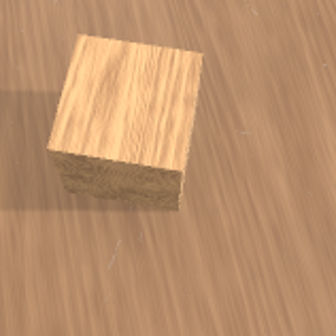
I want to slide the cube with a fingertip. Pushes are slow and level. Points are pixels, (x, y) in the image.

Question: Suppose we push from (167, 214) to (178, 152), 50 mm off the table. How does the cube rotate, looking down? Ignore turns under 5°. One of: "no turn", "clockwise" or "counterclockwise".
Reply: counterclockwise
